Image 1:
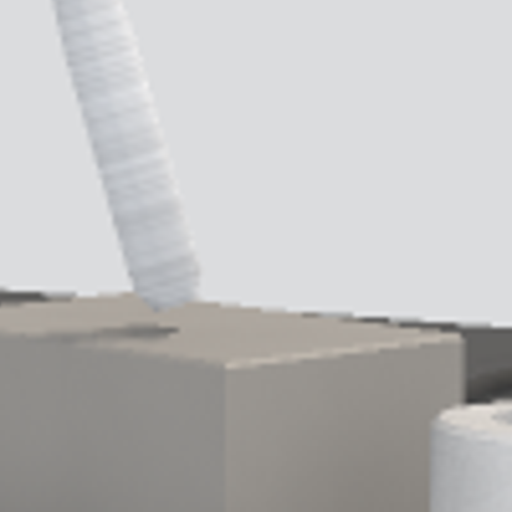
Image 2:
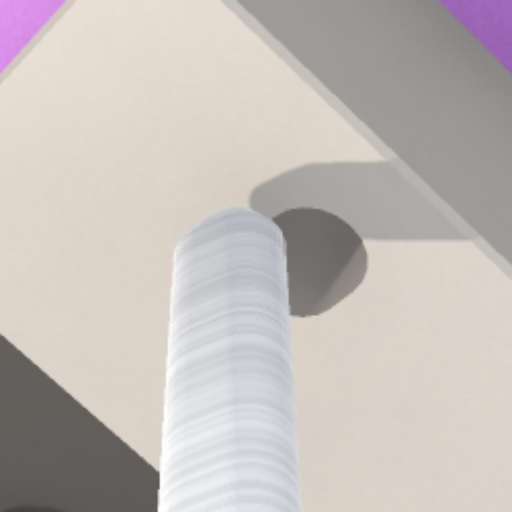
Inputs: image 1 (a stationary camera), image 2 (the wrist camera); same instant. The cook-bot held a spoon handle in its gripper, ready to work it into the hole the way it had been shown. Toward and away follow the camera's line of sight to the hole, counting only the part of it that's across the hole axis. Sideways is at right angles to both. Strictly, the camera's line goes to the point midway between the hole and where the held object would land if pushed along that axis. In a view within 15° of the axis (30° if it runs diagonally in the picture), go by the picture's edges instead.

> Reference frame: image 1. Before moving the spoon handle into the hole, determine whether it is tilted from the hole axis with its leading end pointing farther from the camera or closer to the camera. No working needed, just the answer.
closer
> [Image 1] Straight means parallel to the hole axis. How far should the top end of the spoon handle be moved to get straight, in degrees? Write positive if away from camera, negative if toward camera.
-2°
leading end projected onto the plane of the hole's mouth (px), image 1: (174, 336)
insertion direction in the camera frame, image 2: [0.29, -0.51, 0.81]
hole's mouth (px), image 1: (136, 331)
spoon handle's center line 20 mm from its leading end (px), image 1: (139, 185)
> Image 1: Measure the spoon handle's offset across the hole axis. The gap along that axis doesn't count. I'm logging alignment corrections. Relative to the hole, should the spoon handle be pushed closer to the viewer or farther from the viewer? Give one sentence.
It should be pushed farther from the viewer.
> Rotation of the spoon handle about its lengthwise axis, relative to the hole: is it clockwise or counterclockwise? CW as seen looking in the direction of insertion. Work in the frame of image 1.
clockwise
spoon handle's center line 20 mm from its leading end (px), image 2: (229, 352)
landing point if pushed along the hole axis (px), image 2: (243, 205)
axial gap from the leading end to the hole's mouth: 5.1 mm
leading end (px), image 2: (229, 230)
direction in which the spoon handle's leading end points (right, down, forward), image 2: [0.00, -0.54, 0.84]
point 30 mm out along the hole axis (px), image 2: (220, 446)
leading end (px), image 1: (174, 305)
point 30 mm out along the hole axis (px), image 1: (137, 146)
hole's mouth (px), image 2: (302, 263)
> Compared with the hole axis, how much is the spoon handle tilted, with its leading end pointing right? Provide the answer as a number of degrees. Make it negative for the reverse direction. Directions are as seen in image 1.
17
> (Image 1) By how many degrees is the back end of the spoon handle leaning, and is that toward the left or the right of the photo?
17°, toward the left.
